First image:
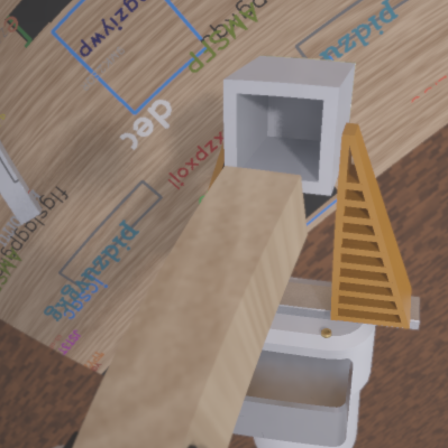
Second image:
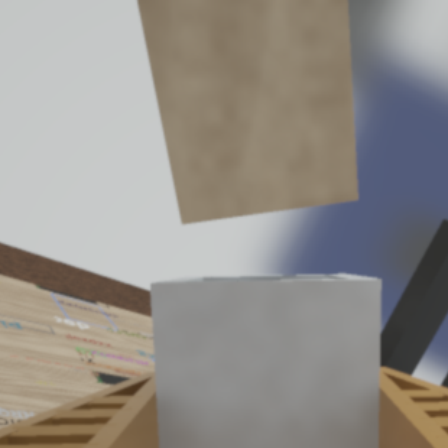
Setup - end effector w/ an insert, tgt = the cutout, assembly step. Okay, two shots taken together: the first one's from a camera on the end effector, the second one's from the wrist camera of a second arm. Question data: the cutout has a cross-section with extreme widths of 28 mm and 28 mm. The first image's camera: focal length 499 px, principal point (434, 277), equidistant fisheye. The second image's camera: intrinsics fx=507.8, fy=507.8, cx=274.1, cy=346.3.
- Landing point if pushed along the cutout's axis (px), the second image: (266, 280)
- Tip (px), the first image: (267, 201)
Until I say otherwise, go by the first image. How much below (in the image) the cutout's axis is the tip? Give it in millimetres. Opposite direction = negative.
16
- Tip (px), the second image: (265, 199)
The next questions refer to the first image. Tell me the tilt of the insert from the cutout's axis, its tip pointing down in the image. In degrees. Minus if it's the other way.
-14
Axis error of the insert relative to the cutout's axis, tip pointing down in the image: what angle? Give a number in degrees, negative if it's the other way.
-14
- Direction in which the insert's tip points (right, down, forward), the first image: [0.13, -0.76, 0.64]
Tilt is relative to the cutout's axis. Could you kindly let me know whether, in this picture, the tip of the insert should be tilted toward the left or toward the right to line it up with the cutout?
The tip should be tilted toward the left.
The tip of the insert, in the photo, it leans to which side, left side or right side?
right
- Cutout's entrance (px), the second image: (266, 277)
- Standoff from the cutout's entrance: 13 mm
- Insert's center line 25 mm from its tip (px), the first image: (236, 260)
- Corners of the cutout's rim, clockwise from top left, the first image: (236, 93), (323, 100), (318, 182), (237, 174)
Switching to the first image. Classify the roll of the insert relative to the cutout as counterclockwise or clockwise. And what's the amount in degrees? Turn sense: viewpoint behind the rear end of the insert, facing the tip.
2 deg counterclockwise
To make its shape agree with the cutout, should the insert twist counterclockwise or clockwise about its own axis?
Clockwise
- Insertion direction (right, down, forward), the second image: [0.02, 0.99, 0.16]
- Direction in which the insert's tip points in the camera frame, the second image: [0.12, 0.90, 0.42]
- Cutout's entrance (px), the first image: (277, 138)
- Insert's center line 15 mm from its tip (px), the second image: (251, 94)
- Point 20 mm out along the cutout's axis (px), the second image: (263, 170)
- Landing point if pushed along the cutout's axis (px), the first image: (277, 183)
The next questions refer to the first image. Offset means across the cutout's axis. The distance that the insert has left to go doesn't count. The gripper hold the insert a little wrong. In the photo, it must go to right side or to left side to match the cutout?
Right side
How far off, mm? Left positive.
2 mm
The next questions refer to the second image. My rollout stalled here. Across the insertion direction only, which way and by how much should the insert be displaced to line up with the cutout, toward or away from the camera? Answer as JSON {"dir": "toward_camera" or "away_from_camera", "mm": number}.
{"dir": "away_from_camera", "mm": 16}
